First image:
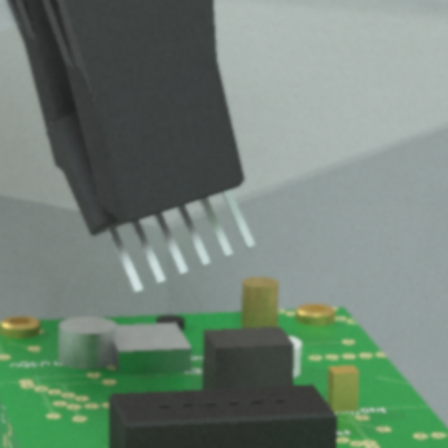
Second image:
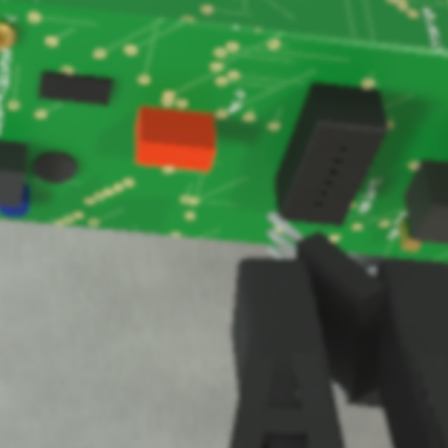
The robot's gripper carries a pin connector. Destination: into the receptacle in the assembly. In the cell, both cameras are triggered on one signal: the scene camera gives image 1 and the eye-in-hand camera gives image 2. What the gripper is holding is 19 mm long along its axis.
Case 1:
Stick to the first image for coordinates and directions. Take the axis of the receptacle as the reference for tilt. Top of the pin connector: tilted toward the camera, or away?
Away
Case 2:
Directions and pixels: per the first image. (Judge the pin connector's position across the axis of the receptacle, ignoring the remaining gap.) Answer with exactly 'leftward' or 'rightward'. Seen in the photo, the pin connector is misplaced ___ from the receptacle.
leftward
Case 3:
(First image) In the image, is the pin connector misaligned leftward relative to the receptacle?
Yes
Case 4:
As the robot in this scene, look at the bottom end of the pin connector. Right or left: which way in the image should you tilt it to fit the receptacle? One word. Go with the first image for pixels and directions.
left
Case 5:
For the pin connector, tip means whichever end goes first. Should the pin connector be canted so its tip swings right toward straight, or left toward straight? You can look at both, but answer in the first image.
Left
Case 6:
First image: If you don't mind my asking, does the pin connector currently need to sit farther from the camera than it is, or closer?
farther
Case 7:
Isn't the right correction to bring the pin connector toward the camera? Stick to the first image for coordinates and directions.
No
